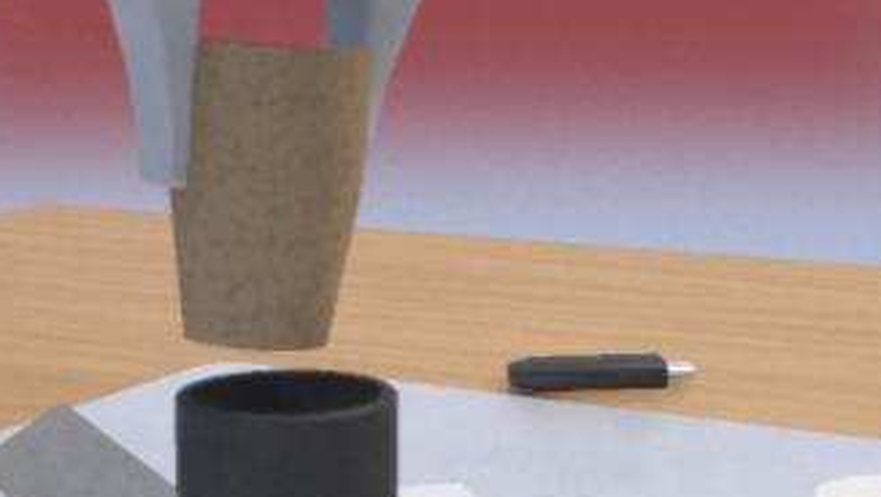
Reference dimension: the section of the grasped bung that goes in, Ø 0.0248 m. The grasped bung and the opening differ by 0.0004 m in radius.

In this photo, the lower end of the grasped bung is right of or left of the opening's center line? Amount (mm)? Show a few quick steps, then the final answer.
Bottom at (255, 340), opening at (286, 392)
Gap along the axis ≈ 7.1 mm
Pushed straight in, it lands at (256, 392)
Its miss has a component of 29.4 px left
Scale that way ≈ 7.62 px/mm
Offset = 29.4 / 7.62 = 3.9 mm
So: Left, 3.9 mm
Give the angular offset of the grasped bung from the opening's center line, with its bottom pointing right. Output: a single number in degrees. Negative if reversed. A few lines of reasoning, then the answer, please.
Bottom at (255, 340)
30 mm back along its center line: (269, 110)
If it were straight, that would be at (250, 110)
The difference has a component of 18.7 px right
At about 7.79 px/mm, that's 18.7 / 7.79 = 2.4 mm
Its top leans asin(2.4 / 30) = 5° that way, so its bottom points left
So: -5
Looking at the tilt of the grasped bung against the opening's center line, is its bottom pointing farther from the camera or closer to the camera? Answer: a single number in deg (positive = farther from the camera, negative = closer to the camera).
-4
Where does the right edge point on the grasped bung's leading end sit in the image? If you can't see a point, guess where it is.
(327, 344)
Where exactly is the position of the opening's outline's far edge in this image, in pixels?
(285, 371)
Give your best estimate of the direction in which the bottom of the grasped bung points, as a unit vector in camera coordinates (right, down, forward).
[-0.07, 0.99, 0.14]
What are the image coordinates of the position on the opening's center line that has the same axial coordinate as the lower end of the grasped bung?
(285, 339)
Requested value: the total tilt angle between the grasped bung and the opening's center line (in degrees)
6°
